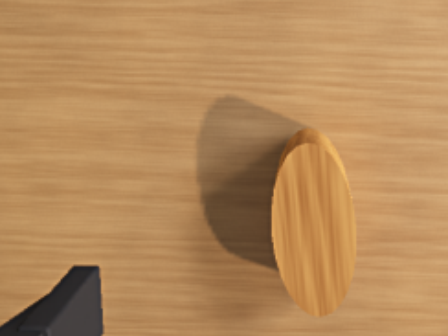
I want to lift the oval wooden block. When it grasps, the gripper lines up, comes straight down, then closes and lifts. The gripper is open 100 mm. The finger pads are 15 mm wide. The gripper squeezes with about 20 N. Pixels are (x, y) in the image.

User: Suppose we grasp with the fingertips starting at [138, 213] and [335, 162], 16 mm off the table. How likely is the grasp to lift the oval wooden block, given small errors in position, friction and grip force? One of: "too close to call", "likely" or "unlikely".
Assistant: unlikely
